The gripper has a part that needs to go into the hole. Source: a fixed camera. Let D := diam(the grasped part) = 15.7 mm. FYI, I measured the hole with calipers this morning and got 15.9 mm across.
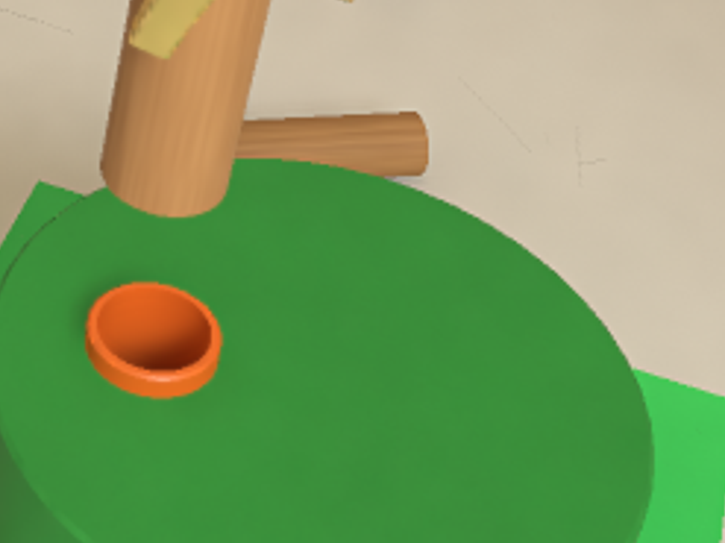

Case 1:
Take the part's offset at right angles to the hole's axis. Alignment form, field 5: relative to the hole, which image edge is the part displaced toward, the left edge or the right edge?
Left edge

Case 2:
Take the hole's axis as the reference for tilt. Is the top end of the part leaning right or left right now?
Right

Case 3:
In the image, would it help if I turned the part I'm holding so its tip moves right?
Yes

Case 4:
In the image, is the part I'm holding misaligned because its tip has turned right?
No

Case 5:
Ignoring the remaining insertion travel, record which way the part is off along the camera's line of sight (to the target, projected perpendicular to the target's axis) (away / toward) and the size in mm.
Toward, 11 mm

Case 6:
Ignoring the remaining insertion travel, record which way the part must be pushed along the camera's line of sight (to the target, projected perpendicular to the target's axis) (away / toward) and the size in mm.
Away, 11 mm
